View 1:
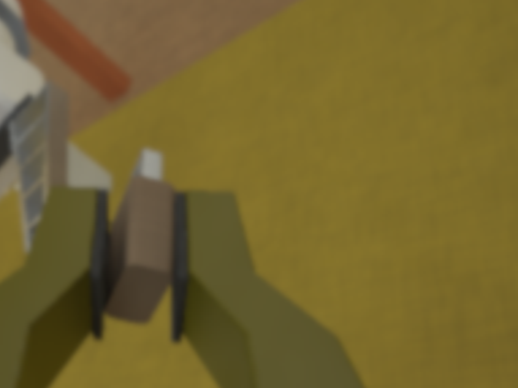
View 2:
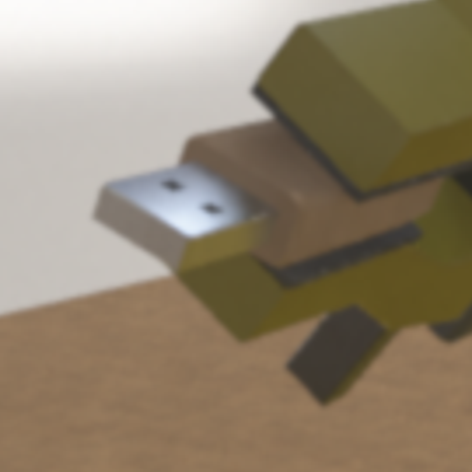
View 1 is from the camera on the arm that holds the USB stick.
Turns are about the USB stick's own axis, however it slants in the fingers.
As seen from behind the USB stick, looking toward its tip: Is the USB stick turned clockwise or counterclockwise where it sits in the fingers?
Clockwise
